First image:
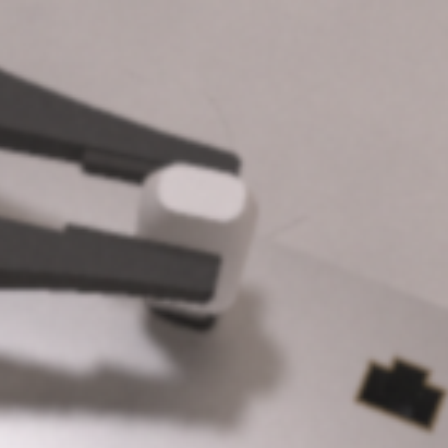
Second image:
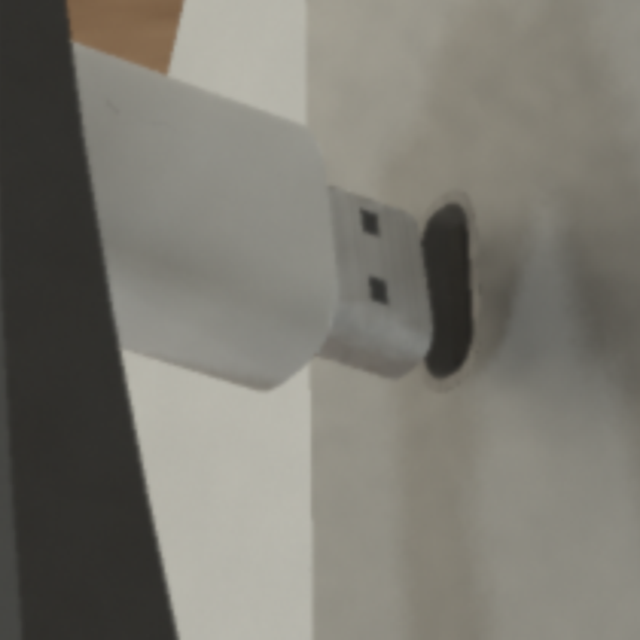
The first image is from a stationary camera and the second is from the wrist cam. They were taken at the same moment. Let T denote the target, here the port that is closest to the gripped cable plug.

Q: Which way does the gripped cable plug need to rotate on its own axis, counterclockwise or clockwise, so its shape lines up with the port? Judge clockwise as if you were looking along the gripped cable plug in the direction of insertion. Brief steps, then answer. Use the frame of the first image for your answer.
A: Across its tip, its midline runs from (146, 289) to (214, 304)
Matched to the port, that would run from (148, 283) to (212, 310)
So it's rolled about 11° counterclockwise
So: Clockwise
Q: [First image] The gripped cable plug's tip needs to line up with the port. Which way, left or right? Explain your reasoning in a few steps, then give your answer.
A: Tip at (180, 296), port at (184, 308)
Gap along the axis ≈ 3.2 mm
Pushed straight in, it lands at (178, 305)
Its miss has a component of 5.5 px left
Scale that way ≈ 6.21 px/mm
Offset = 5.5 / 6.21 = 0.9 mm
So: Right
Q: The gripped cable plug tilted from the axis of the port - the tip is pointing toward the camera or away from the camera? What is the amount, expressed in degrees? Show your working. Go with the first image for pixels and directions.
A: If it were straight, the gripped cable plug would be seen about 26° from end-on
It's seen about 20° from end-on
Its rear end leans 26 - 20 = 6° toward the camera, so its tip points away from the camera
So: Away, 6 degrees
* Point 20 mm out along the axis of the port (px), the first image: (193, 252)
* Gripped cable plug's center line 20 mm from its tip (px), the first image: (189, 252)
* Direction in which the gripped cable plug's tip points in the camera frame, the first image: [0.01, 0.40, 0.92]
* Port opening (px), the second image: (446, 290)
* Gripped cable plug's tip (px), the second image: (401, 295)
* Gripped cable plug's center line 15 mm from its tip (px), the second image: (203, 228)
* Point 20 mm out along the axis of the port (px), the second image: (165, 224)
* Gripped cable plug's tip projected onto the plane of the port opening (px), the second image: (445, 305)
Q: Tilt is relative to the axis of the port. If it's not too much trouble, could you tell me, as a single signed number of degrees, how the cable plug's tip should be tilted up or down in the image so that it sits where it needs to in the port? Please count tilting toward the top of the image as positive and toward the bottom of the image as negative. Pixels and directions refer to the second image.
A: +5°
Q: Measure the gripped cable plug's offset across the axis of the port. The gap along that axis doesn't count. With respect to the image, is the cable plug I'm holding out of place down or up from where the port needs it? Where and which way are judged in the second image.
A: down
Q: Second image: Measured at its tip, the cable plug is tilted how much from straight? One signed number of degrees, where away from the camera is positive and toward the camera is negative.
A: +5°
